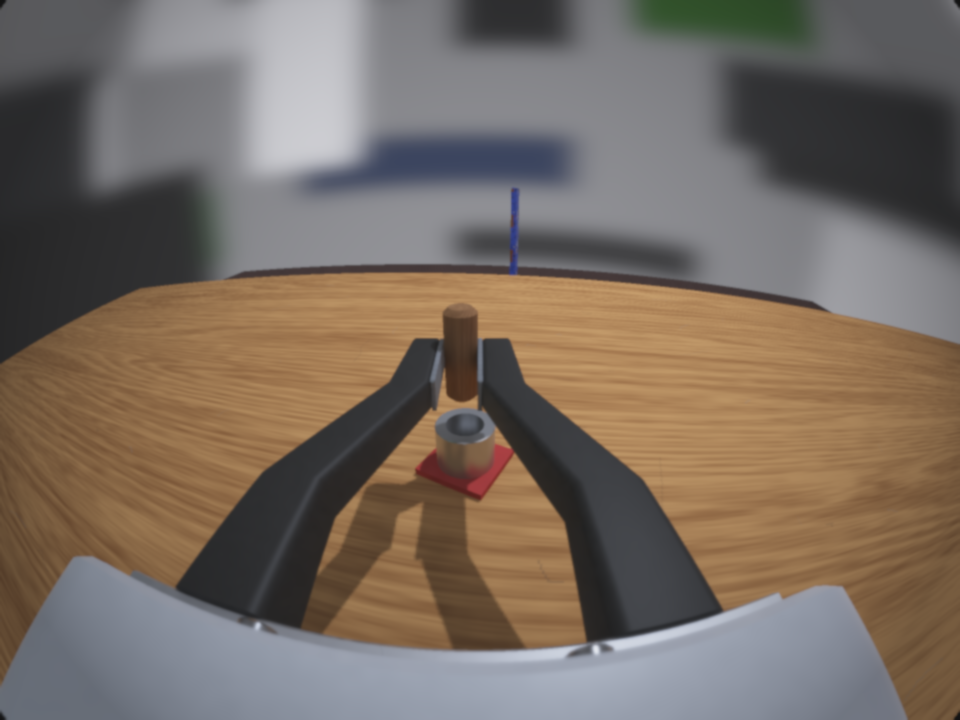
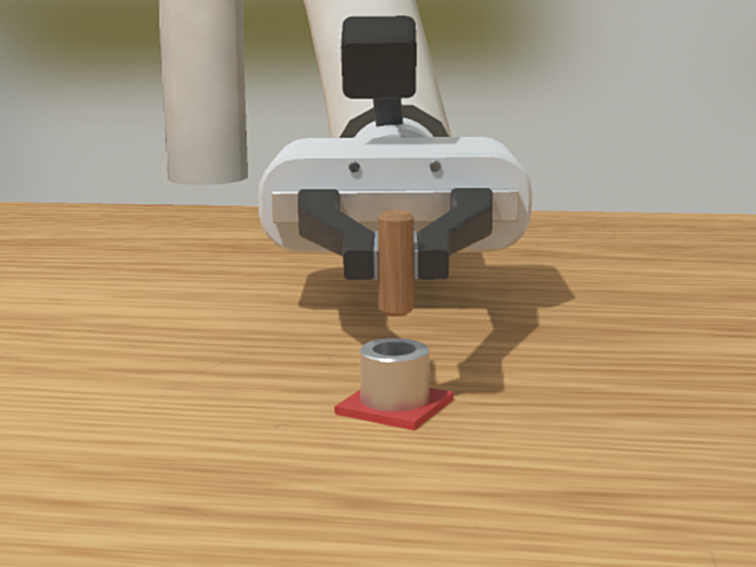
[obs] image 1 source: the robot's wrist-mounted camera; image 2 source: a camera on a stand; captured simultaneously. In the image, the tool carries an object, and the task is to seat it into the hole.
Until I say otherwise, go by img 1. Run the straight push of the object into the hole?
Yes. It's lined up and straight, so guide it straight in.
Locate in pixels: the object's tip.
(462, 396)
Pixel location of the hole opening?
(464, 424)
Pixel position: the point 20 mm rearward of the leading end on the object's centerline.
(460, 346)
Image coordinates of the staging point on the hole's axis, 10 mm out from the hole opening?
(464, 402)
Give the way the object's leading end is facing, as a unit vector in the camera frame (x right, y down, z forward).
[0.00, 0.90, 0.44]
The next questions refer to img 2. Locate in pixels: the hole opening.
(394, 348)
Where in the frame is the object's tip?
(396, 313)
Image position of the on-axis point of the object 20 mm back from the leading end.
(396, 254)
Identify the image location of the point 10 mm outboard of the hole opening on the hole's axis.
(394, 320)
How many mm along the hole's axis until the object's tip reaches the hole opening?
12.3 mm
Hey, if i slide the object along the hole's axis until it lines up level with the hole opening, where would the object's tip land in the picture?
(396, 348)
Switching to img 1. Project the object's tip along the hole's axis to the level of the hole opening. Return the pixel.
(463, 424)
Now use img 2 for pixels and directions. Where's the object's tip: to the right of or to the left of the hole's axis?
right
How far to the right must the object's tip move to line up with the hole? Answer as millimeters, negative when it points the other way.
-0.7
